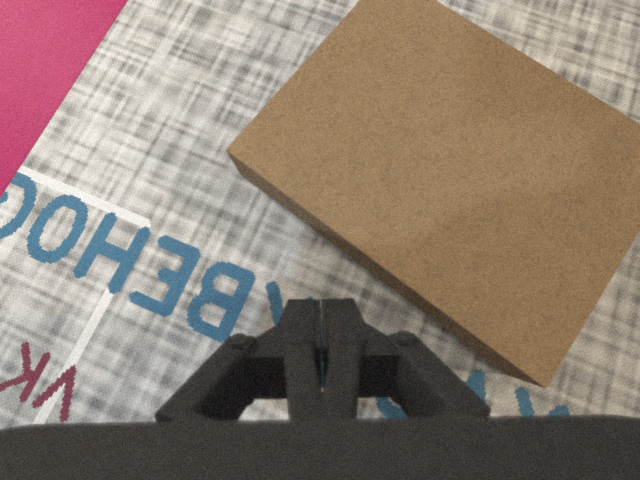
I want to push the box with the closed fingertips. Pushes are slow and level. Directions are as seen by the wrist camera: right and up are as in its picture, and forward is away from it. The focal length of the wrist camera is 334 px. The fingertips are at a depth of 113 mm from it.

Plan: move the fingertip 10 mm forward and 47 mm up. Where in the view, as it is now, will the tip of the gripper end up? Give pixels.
[322, 182]

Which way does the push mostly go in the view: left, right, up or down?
up

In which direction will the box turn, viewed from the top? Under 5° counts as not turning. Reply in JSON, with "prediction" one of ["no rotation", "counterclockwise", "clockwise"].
{"prediction": "clockwise"}

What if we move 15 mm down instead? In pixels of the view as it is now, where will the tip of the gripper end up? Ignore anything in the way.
[321, 362]
